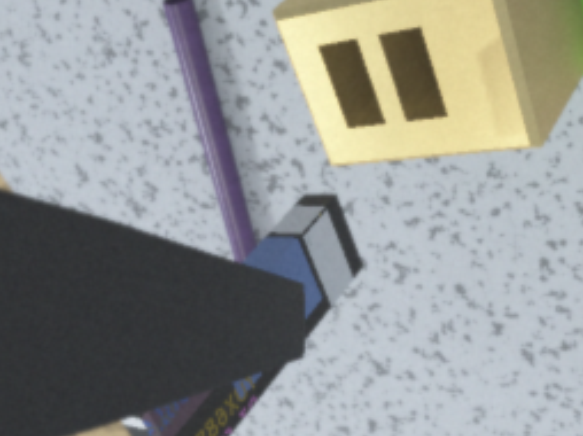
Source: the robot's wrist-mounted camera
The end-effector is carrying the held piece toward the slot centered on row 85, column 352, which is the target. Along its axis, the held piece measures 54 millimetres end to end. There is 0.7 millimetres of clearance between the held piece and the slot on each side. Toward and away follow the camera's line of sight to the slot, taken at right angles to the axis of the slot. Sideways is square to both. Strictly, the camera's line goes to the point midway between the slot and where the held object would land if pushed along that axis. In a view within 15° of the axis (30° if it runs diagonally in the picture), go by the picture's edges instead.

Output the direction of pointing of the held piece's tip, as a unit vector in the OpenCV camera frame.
[0.54, -0.64, 0.55]
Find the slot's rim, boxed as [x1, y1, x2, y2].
[317, 38, 386, 128]
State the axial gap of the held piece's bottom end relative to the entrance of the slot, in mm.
18.9 mm
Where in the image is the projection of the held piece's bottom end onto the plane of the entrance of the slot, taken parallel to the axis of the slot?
[381, 167]
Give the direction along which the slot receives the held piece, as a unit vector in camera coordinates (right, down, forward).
[0.49, -0.64, 0.60]
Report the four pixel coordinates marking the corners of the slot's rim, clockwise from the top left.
[317, 45], [357, 38], [386, 124], [347, 128]
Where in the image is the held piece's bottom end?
[337, 227]
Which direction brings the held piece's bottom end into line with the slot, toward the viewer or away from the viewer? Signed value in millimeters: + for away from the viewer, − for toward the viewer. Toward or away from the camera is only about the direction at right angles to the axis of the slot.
-10.5
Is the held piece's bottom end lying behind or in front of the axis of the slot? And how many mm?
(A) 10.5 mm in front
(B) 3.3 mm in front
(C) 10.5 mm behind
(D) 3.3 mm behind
C
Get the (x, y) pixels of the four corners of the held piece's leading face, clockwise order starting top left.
[313, 195], [336, 195], [360, 258], [338, 257]
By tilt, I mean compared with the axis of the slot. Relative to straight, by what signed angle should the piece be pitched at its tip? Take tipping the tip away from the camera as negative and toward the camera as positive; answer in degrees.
-4°
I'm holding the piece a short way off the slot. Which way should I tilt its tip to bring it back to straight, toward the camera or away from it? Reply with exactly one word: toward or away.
away
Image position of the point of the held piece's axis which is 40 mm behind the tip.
[206, 382]
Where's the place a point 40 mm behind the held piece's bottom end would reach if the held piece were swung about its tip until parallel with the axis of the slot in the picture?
[221, 382]
